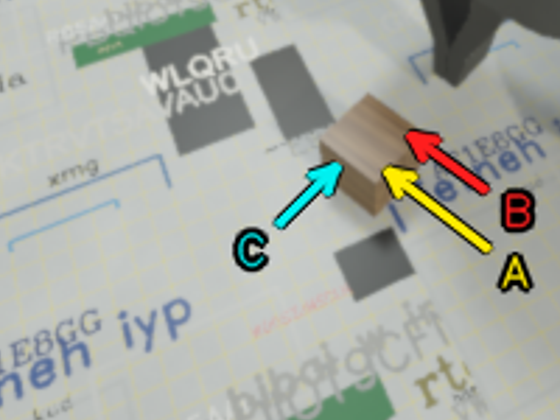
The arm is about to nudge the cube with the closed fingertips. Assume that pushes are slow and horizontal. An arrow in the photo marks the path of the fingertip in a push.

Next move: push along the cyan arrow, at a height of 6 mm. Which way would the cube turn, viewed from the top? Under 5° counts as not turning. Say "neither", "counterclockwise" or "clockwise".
clockwise
